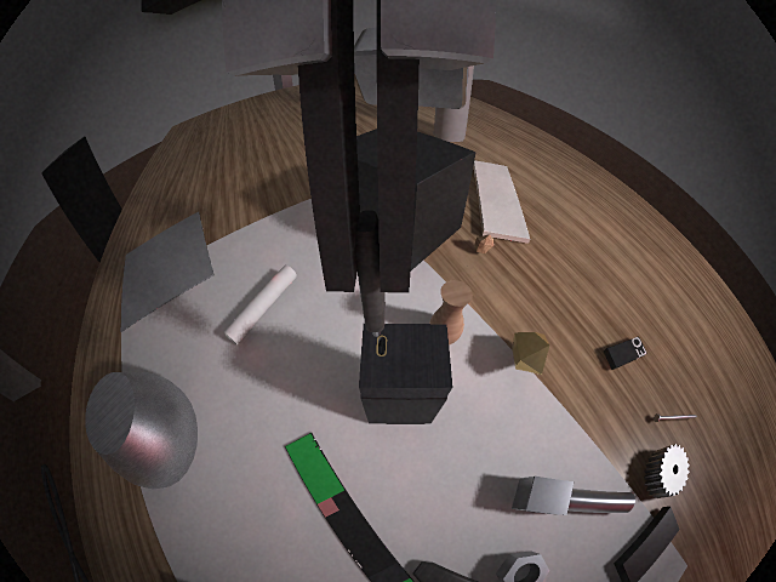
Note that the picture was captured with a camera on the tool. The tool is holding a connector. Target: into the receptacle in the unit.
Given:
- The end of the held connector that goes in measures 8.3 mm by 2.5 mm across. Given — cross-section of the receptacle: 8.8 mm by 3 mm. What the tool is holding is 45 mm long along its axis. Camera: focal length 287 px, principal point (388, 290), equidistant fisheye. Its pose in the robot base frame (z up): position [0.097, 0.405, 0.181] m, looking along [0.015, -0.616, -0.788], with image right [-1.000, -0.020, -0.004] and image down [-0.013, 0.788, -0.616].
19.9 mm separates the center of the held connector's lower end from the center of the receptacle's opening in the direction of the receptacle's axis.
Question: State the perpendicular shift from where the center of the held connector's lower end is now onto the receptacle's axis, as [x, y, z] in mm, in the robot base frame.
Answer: [-1.3, -2.8, 0.0]

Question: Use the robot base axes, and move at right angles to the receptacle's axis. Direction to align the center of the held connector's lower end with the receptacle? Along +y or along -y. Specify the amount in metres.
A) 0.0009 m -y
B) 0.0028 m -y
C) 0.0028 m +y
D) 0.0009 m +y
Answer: B

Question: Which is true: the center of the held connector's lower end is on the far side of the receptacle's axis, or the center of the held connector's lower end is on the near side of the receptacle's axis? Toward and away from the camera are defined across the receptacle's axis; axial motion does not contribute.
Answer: Near side

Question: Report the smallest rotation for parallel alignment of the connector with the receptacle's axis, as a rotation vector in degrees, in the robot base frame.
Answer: [-5, -1, 0]

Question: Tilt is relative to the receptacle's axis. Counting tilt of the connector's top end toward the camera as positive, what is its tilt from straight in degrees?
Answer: -5°

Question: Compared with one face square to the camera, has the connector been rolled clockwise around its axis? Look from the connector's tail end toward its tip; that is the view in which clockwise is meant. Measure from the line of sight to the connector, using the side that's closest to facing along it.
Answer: Yes

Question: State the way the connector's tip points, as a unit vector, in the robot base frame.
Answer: [-0.02, 0.08, -1.00]
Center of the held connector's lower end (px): (376, 327)
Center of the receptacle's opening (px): (381, 345)
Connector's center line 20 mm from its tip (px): (373, 290)
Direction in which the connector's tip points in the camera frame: [0.03, 0.68, 0.74]
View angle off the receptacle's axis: 27 degrees
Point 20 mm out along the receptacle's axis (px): (380, 321)
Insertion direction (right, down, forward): [0.00, 0.62, 0.79]
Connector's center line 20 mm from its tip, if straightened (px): (374, 294)
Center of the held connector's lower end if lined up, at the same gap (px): (380, 321)
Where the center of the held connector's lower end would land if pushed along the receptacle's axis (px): (378, 351)
